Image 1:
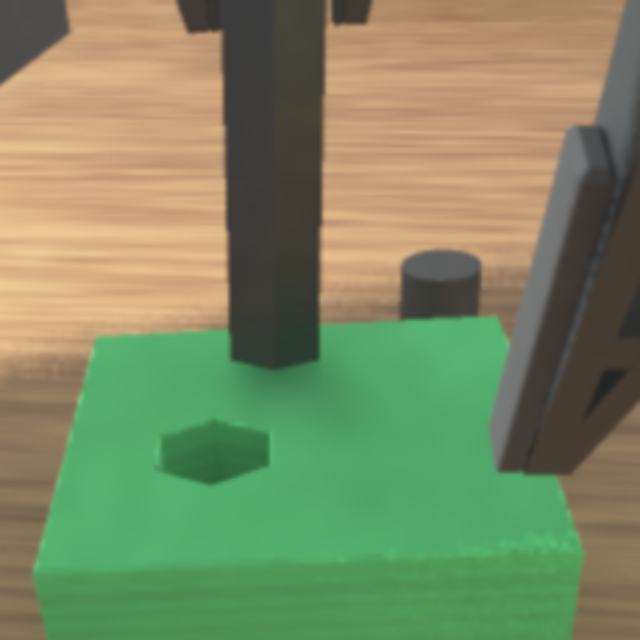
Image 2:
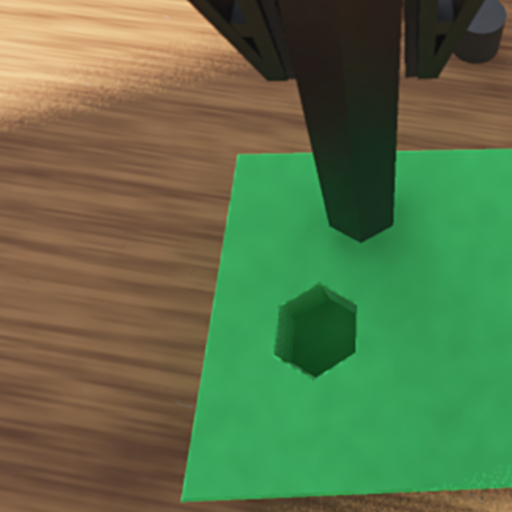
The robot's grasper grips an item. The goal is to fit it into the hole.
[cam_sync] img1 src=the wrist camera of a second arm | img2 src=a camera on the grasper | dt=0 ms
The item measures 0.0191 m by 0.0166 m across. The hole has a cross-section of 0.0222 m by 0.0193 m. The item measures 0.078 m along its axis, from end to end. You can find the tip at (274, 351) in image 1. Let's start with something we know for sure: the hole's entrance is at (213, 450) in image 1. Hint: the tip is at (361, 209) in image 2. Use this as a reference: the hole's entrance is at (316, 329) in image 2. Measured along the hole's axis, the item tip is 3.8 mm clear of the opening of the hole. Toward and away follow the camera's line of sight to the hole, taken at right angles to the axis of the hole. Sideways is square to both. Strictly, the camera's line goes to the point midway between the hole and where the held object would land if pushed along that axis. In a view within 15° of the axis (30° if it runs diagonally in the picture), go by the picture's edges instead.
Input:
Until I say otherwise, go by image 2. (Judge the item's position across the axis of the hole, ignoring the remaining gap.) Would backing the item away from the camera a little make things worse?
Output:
Yes
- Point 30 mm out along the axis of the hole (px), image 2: (289, 304)
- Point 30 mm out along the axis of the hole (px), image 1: (197, 278)
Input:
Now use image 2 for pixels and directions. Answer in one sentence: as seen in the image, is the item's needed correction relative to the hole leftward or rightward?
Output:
Its needed correction is leftward.
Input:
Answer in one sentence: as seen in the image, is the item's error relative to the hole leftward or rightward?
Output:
Its error is rightward.
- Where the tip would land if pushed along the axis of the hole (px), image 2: (363, 214)
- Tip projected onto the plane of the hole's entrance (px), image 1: (275, 369)
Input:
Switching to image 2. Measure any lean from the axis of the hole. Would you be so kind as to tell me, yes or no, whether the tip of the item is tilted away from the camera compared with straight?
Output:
No
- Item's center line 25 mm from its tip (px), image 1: (273, 212)
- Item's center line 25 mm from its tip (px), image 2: (357, 159)
